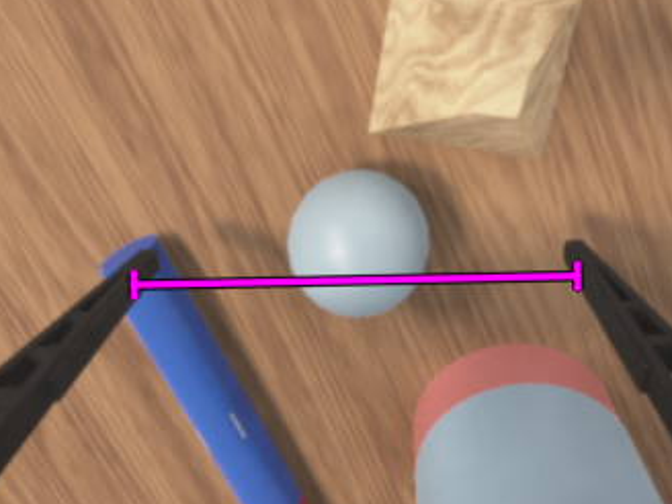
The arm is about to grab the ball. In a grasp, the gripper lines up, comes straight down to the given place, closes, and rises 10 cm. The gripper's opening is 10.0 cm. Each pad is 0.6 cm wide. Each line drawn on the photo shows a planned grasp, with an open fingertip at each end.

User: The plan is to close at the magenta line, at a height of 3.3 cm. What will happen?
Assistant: It slips out of the fingers as they lift.
